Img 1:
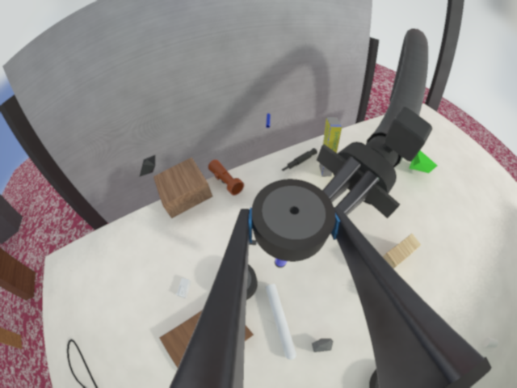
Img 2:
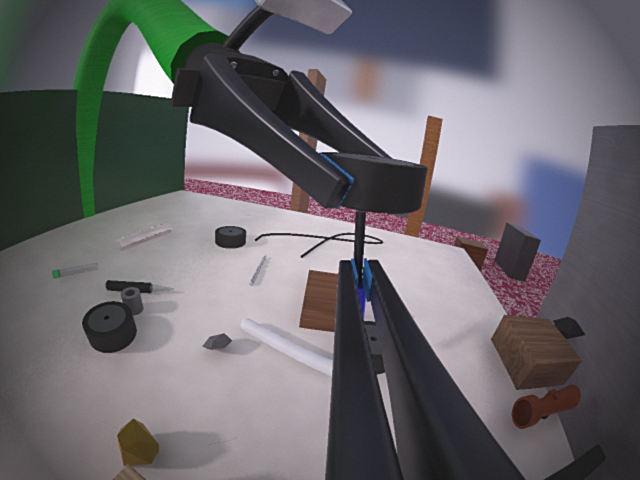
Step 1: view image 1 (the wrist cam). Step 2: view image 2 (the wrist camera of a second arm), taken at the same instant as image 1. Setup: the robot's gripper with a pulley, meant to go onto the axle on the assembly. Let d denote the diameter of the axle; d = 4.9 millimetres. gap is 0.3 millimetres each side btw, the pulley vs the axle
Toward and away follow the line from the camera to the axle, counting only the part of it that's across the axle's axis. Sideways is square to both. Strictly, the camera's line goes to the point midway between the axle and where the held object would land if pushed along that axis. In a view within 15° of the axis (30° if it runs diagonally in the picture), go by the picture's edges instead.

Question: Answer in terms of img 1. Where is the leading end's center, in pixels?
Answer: (290, 226)
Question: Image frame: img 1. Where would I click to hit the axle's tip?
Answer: (289, 236)
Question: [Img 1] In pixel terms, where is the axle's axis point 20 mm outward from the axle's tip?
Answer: (293, 223)
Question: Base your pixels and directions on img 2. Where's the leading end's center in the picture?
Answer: (368, 198)
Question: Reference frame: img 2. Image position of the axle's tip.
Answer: (360, 211)
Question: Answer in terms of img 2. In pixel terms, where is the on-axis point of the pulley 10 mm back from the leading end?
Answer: (371, 176)
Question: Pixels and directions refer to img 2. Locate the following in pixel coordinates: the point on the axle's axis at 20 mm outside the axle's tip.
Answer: (362, 167)
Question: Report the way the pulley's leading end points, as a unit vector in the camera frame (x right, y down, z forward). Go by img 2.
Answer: [-0.08, 0.92, 0.39]
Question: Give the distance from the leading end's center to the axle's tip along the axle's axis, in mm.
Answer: 6.7
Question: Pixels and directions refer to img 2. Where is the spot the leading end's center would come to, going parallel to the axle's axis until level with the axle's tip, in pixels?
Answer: (367, 212)
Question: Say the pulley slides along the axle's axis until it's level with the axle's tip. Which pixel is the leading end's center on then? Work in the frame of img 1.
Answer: (289, 230)
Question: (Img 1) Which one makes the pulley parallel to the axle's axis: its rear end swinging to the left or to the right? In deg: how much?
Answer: 2 degrees right
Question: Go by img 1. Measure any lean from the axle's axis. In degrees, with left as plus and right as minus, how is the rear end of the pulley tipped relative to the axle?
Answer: +2°
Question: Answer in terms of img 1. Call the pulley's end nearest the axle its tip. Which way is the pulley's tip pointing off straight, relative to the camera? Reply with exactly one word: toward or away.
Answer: toward
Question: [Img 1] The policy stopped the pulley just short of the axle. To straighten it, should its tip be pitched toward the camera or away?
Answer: Its tip should be pitched away from the camera.
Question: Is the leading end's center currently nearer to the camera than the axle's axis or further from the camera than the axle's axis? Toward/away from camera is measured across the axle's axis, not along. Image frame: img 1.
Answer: further
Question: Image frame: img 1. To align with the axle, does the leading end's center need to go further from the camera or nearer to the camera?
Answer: nearer
